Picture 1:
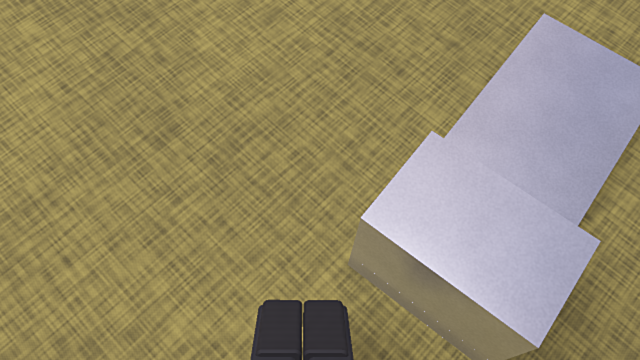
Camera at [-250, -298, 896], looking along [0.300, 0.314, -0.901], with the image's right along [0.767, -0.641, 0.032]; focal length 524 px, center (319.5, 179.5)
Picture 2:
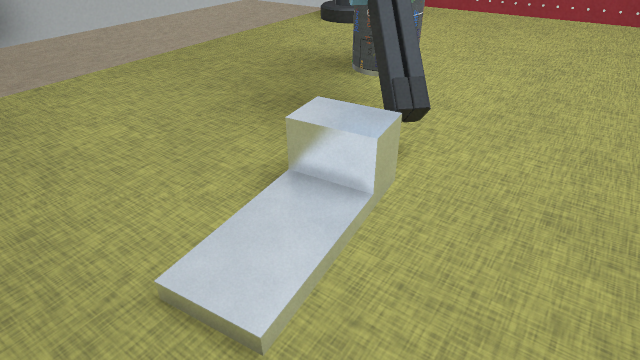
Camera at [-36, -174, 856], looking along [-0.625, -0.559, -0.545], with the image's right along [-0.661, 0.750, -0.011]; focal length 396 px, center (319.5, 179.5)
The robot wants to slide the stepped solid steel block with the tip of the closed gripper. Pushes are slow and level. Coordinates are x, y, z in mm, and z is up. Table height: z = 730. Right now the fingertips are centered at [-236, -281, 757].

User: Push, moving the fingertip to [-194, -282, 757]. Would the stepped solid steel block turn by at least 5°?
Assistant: No.
